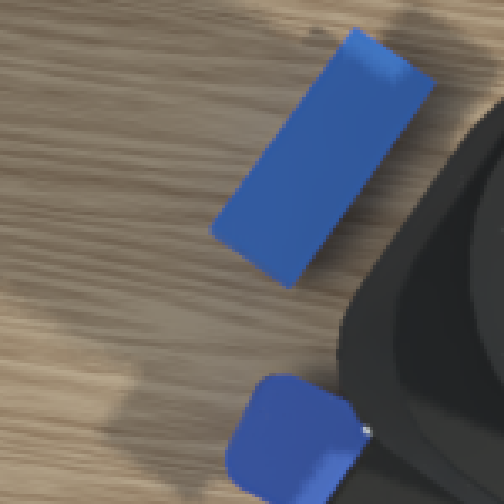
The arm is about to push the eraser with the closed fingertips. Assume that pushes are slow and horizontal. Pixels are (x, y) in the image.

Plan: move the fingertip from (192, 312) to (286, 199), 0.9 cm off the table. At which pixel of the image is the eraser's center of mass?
(321, 159)

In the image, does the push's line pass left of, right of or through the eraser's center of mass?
Through it

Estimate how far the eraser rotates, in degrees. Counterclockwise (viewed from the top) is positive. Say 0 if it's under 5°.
0
